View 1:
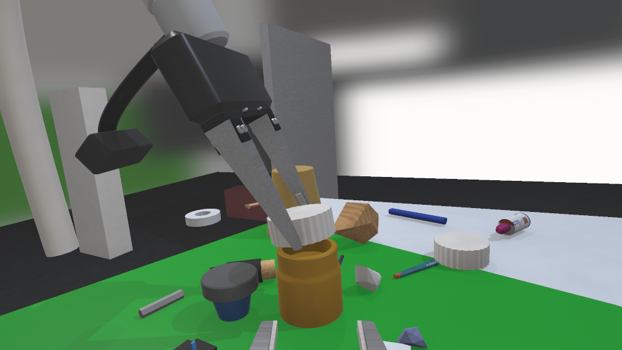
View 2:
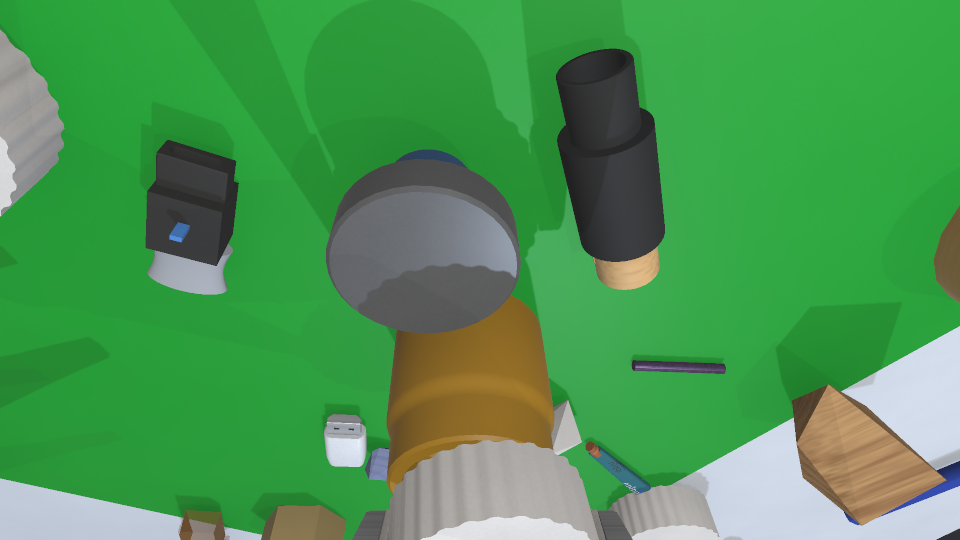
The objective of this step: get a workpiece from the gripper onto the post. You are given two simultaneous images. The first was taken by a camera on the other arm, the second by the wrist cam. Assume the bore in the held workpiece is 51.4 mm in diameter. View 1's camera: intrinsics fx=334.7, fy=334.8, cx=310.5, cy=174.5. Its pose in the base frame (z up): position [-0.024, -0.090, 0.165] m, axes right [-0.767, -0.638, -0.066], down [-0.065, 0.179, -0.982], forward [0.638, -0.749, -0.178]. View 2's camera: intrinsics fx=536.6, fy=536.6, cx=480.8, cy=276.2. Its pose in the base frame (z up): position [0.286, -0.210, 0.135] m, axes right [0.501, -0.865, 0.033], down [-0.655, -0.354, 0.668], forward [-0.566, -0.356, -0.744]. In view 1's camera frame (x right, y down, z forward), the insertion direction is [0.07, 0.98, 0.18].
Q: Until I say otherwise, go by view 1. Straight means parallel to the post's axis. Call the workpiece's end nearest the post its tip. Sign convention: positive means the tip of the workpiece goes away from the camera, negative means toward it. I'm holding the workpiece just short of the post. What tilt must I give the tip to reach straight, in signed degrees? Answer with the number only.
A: 5

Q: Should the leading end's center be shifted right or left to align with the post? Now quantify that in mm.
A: 2.2 mm right

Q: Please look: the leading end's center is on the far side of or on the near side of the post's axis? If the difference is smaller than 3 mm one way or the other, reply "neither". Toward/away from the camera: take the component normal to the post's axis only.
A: Far side

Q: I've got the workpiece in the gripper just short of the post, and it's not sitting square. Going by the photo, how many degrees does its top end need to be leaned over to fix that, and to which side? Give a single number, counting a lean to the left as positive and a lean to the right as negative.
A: -6°

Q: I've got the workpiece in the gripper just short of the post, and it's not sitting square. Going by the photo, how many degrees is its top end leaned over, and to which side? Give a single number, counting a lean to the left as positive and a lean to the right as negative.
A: 6°
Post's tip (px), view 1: (306, 246)
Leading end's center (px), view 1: (303, 235)
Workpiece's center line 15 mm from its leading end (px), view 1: (300, 218)
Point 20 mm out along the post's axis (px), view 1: (305, 223)
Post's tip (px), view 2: (472, 484)
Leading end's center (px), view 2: (487, 502)
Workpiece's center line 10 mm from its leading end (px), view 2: (491, 536)
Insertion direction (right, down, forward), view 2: [-0.03, -0.67, 0.74]
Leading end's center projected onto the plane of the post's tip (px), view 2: (486, 478)
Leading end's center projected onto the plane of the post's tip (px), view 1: (304, 243)
